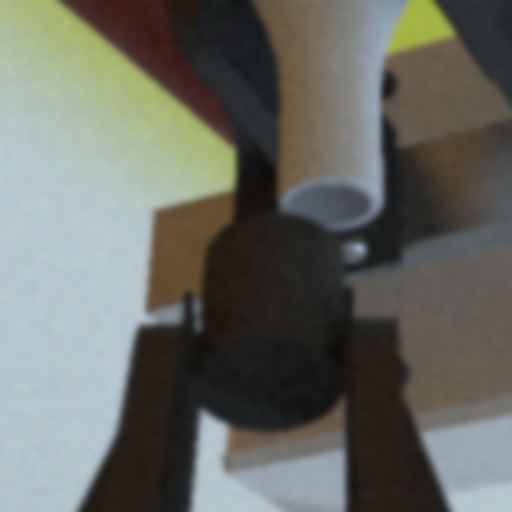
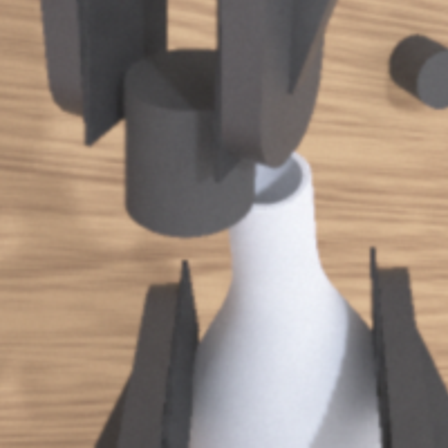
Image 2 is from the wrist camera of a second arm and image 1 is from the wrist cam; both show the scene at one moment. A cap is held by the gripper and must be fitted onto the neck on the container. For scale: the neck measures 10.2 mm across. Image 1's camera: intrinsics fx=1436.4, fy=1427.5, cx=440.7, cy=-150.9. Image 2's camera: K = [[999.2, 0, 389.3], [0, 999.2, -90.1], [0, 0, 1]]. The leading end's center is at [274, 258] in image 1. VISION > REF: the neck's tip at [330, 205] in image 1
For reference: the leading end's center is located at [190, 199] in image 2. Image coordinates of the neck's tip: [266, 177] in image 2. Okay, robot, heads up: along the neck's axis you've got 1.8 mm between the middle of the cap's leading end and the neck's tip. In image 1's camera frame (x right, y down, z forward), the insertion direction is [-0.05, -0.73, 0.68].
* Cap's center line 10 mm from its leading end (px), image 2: [192, 120]
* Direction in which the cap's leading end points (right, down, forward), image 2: [-0.08, 0.95, 0.31]
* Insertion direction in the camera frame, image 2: [0.01, 0.86, 0.51]
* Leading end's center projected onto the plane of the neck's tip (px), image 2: [192, 211]
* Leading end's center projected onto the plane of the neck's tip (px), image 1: [275, 242]
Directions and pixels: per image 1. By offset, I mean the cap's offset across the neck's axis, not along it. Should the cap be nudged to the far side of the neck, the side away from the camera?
No
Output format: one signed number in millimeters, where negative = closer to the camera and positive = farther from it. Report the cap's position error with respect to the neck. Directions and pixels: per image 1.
7.6
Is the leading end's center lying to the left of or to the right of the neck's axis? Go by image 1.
Left
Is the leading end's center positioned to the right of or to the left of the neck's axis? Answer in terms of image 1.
Left
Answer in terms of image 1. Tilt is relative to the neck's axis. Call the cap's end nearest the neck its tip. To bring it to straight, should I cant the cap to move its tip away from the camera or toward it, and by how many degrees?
Tip toward the camera, 14°
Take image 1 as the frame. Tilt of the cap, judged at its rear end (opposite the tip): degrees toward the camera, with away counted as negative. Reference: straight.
14°
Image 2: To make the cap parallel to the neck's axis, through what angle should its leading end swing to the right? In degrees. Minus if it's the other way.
8
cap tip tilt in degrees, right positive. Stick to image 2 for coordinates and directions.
-8
